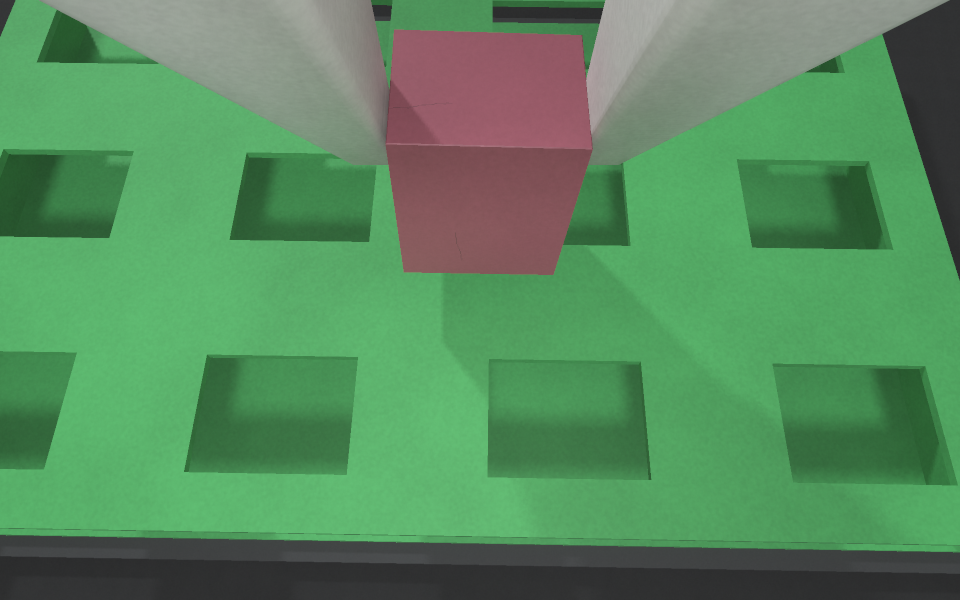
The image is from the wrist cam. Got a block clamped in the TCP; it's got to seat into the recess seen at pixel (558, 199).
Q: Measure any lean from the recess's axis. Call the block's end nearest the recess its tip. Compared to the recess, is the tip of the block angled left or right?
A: Left.
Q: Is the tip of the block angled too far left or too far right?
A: Too far left
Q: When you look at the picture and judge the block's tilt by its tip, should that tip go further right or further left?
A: The tip should go further right.
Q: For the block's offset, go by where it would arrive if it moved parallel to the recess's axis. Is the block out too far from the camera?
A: No
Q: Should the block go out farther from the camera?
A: Yes
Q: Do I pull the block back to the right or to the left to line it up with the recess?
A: right
